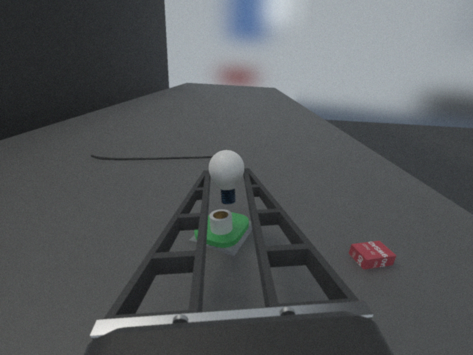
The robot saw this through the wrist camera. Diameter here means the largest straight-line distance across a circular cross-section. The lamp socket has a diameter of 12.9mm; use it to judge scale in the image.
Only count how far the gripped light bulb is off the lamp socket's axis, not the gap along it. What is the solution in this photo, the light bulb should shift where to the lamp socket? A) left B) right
A
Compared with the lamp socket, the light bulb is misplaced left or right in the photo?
Right
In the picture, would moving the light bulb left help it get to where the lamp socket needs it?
Yes
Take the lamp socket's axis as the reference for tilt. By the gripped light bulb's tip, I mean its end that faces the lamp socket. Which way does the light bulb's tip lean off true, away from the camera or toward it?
Toward
